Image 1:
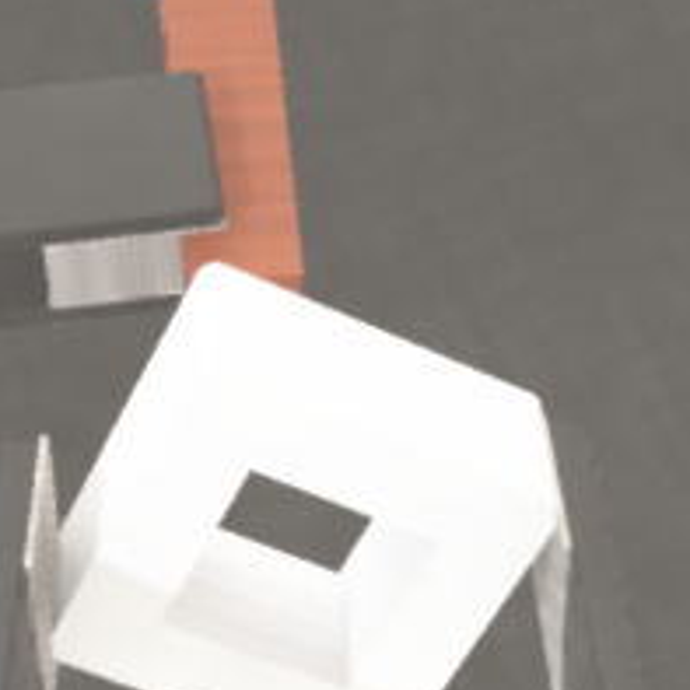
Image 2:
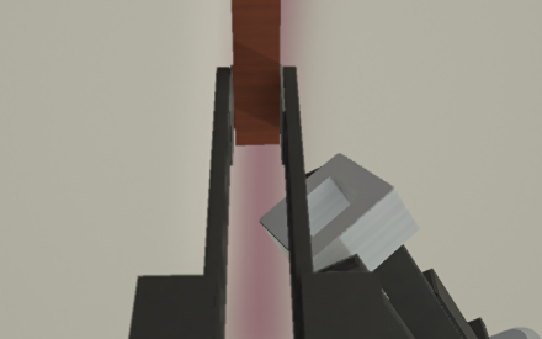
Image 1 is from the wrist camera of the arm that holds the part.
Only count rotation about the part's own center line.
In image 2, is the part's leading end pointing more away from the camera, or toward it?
Toward
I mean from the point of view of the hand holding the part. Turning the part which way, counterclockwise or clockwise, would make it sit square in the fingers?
Counterclockwise
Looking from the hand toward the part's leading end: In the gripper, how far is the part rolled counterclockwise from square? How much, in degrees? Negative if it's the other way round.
-28
